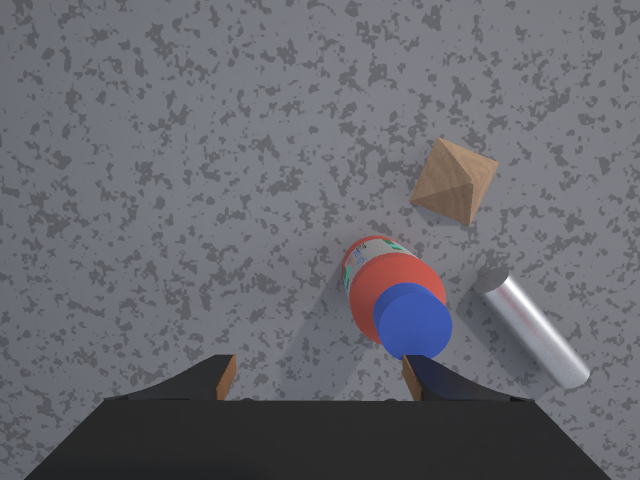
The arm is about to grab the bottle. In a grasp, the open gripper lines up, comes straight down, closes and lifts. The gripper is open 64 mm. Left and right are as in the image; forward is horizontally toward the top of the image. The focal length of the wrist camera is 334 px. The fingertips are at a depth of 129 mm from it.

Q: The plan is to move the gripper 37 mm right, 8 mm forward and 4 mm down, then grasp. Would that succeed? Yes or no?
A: Yes

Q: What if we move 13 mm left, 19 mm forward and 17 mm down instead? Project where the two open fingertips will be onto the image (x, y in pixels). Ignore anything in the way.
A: (214, 301) and (364, 302)

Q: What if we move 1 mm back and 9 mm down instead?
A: (241, 355) and (397, 355)

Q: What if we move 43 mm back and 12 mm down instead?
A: (247, 440) and (391, 441)

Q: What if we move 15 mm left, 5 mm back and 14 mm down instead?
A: (210, 356) and (359, 357)

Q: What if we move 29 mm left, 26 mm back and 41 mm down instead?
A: (201, 369) and (325, 369)

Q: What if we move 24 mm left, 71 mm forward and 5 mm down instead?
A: (165, 175) and (340, 176)

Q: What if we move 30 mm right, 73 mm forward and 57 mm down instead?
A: (315, 175) and (439, 175)
